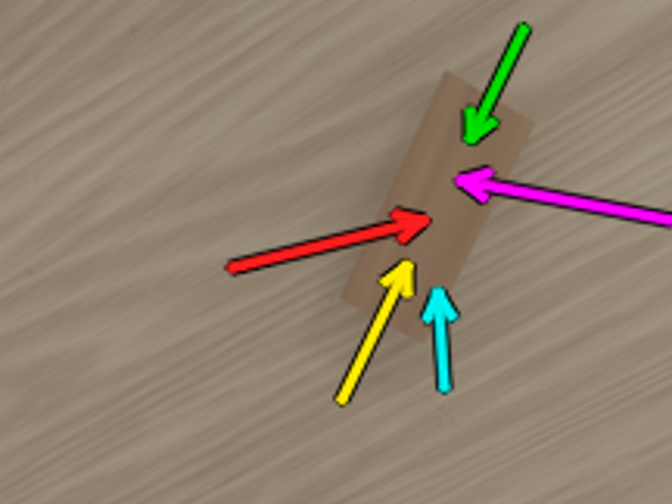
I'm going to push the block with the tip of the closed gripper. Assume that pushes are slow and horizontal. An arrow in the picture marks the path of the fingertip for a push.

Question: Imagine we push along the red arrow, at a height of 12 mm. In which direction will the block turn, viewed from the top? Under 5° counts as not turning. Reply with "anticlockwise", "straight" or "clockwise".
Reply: anticlockwise
